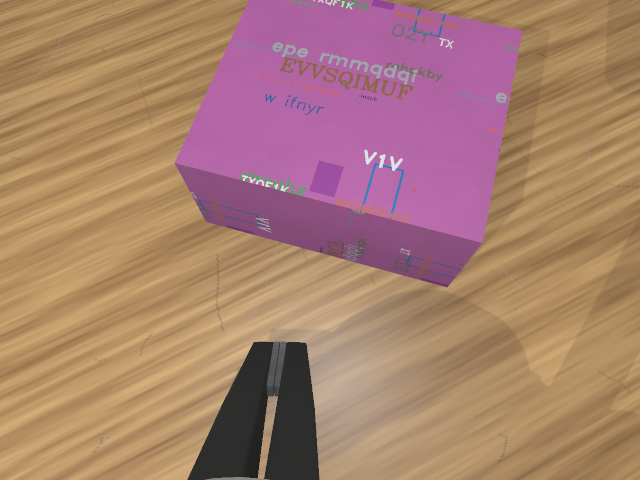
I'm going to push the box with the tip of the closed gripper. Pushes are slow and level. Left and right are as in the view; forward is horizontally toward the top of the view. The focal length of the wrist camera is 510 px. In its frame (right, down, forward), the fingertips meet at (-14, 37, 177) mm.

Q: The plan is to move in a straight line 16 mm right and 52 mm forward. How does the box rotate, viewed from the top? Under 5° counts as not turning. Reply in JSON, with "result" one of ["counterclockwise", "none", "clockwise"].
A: {"result": "none"}

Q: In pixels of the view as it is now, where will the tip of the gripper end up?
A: (325, 209)
